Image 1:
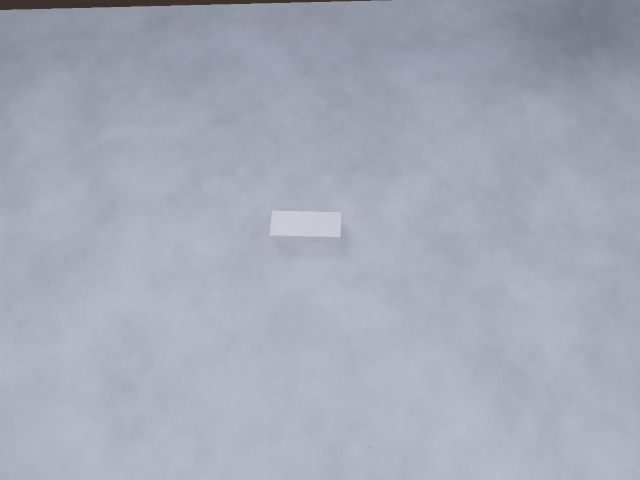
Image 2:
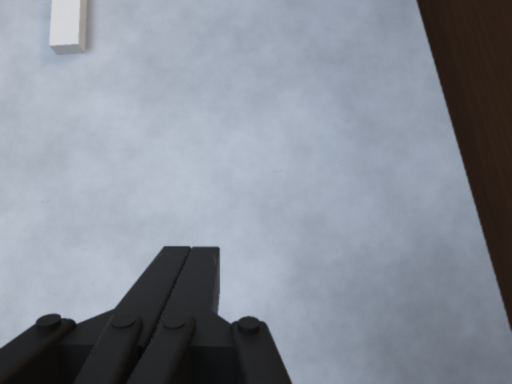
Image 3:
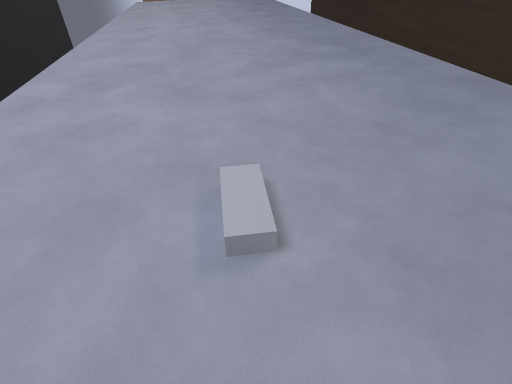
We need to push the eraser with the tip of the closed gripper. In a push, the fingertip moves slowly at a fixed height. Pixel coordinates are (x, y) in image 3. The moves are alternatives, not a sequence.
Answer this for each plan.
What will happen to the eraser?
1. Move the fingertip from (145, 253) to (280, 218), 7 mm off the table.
It slides, and turns counterclockwise by about 55° (seen from above).
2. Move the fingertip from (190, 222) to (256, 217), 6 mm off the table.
It slides, and turns counterclockwise by about 40° (seen from above).
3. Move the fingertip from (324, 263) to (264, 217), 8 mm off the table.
It slides, and turns clockwise by about 20° (seen from above).
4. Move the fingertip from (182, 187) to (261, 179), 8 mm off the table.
It slides, and turns clockwise by about 50° (seen from above).
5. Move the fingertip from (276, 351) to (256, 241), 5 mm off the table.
It slides along with almost no turn.
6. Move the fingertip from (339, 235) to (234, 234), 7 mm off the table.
It slides, and turns clockwise by about 40° (seen from above).
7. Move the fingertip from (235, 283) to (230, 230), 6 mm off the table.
It slides, and turns clockwise by about 5° (seen from above).
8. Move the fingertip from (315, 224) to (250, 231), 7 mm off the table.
It slides, and turns clockwise by about 30° (seen from above).
